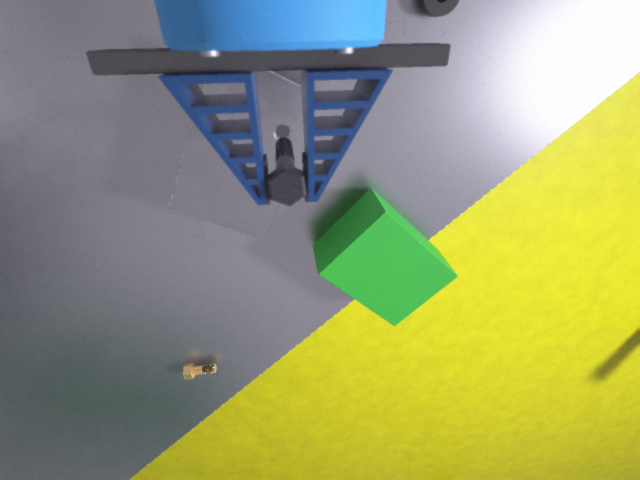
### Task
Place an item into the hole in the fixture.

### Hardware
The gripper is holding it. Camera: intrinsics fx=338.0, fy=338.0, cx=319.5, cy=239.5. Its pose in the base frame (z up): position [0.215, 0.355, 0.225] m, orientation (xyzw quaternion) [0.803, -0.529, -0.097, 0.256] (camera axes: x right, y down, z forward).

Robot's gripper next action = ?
Move the item 1.9 mm down in the image. Then push it straight in.

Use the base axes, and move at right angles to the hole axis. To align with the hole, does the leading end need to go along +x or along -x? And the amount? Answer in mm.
1.7 mm -x

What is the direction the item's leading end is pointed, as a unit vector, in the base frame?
[0.00, 0.00, -1.00]
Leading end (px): (283, 144)
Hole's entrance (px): (282, 133)
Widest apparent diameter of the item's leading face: 16 px
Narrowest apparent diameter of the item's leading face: 16 px
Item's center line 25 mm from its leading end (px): (285, 161)
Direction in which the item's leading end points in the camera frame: [-0.11, -0.52, 0.85]

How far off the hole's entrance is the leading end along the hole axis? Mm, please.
Can't tell exactly from nearly end-on: about 12 to 32 mm. A look from the side would settle it.
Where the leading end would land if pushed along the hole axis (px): (282, 130)
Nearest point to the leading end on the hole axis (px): (284, 148)
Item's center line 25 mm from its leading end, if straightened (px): (285, 161)
